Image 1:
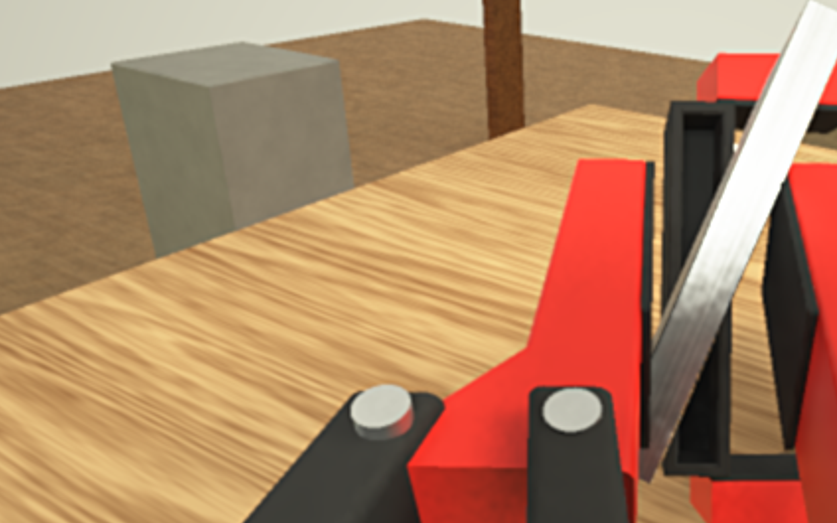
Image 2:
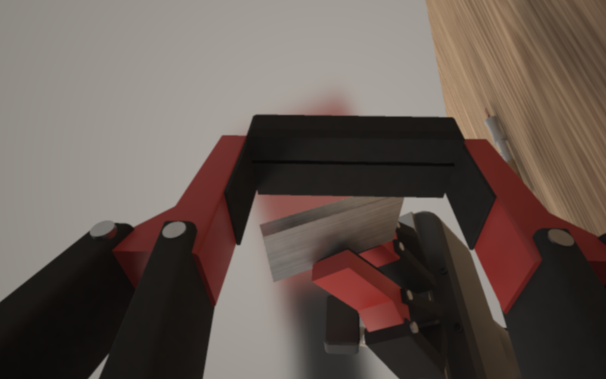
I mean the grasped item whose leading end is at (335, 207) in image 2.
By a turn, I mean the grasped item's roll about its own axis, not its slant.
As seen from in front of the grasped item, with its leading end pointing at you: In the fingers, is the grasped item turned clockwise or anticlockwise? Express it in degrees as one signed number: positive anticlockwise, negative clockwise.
+23

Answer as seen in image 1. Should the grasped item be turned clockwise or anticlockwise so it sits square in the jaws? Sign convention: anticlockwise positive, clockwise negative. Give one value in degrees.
+23

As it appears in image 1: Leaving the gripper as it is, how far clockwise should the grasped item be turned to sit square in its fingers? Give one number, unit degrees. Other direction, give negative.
-23
